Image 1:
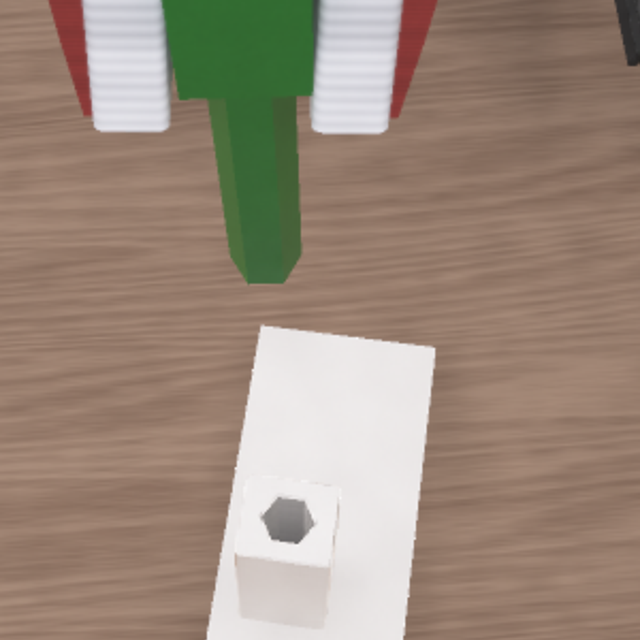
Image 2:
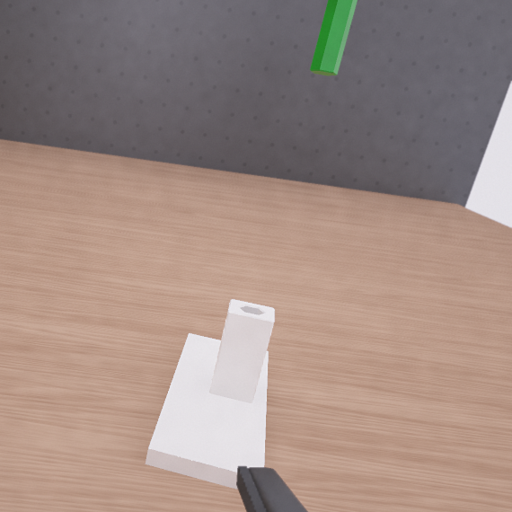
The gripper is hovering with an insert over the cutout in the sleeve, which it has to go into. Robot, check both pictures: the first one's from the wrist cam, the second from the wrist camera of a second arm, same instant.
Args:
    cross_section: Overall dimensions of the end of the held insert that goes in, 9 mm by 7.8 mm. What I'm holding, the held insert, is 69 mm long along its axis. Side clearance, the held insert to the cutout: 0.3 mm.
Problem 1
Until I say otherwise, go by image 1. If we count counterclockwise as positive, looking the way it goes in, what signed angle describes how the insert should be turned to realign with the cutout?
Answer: -8.5°

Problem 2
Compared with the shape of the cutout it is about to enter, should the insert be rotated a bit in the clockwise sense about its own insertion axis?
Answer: Yes

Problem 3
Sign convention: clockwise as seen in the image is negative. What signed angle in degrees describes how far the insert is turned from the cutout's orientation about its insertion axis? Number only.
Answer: 8.5

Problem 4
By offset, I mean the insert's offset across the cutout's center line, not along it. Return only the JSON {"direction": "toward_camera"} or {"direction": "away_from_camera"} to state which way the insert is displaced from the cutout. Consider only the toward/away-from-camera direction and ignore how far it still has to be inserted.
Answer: {"direction": "away_from_camera"}

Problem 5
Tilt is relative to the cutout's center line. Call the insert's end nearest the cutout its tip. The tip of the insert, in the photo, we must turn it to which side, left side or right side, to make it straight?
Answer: left

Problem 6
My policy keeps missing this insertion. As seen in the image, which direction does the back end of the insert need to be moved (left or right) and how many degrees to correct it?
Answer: Right, 1.9 degrees

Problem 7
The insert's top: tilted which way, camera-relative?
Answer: Toward the camera.

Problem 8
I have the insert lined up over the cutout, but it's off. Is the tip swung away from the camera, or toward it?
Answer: Away from the camera.

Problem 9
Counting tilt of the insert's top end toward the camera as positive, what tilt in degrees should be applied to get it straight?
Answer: -7.2°

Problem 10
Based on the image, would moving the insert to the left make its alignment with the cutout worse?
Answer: Yes

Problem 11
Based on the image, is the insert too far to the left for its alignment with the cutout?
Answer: Yes
